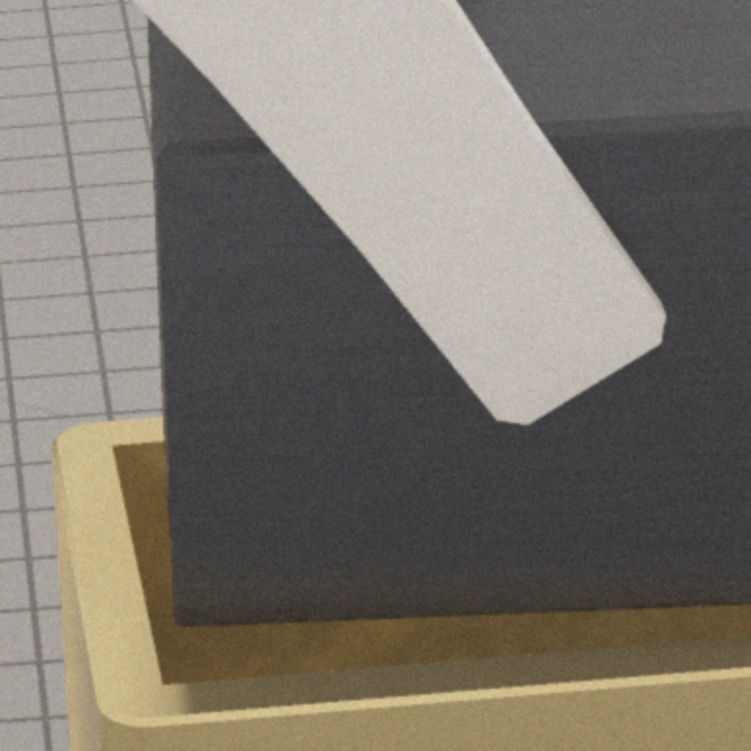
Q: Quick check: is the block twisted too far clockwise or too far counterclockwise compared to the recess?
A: clockwise
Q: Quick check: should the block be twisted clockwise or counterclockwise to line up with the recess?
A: counterclockwise
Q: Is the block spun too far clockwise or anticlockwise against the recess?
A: clockwise
